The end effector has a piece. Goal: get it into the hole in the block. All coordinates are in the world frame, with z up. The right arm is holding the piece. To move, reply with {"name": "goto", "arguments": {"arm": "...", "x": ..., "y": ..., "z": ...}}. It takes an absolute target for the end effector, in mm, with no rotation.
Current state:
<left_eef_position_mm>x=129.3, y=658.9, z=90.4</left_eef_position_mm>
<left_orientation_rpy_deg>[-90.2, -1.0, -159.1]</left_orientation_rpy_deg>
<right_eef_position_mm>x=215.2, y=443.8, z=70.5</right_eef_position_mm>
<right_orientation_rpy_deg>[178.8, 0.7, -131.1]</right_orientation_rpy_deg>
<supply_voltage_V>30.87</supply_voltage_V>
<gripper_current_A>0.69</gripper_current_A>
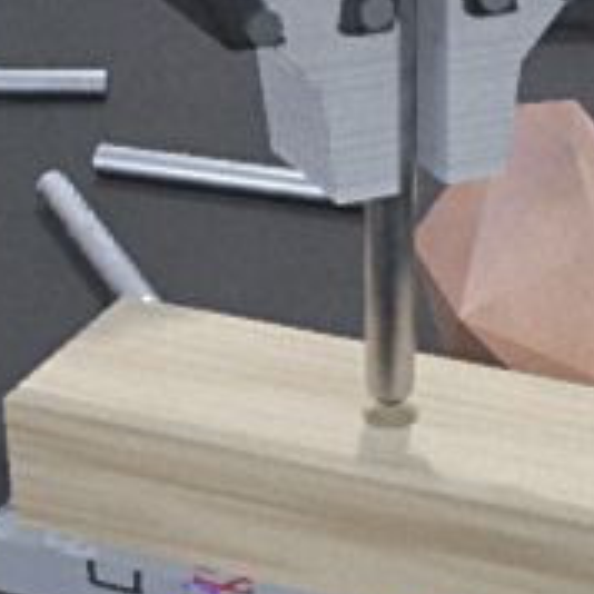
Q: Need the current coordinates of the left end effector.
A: x=129.3, y=658.9, z=90.4
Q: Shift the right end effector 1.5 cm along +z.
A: {"name": "goto", "arguments": {"arm": "right", "x": 215.2, "y": 443.8, "z": 85.5}}
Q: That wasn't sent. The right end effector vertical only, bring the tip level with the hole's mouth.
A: {"name": "goto", "arguments": {"arm": "right", "x": 215.2, "y": 443.8, "z": 68.7}}
